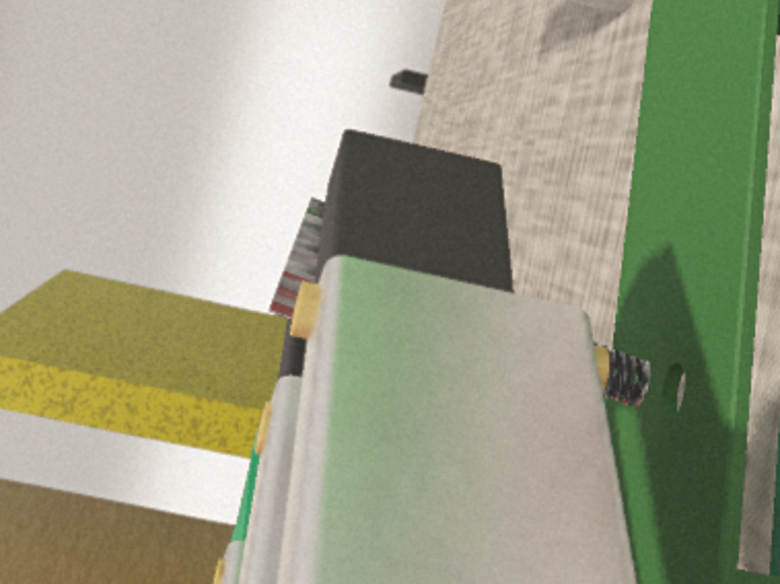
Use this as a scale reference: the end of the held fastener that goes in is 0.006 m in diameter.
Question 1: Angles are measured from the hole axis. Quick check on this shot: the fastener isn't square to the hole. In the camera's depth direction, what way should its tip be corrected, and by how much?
Away from the camera, 3°
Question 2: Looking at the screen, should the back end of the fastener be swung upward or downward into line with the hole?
downward
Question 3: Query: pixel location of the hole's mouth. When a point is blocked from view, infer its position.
(672, 390)
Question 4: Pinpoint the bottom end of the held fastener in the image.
(642, 385)
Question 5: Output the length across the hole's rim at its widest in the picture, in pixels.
57 px
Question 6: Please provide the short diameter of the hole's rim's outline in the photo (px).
21 px
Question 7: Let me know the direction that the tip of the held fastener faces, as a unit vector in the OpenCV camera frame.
[0.93, 0.35, 0.03]
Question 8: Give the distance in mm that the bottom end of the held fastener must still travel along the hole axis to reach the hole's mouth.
3.7 mm
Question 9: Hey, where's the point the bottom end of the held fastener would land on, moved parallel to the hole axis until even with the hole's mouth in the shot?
(672, 391)
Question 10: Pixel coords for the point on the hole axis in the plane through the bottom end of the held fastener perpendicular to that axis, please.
(643, 384)
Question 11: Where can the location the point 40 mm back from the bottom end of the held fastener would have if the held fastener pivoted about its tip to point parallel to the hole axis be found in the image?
(317, 314)
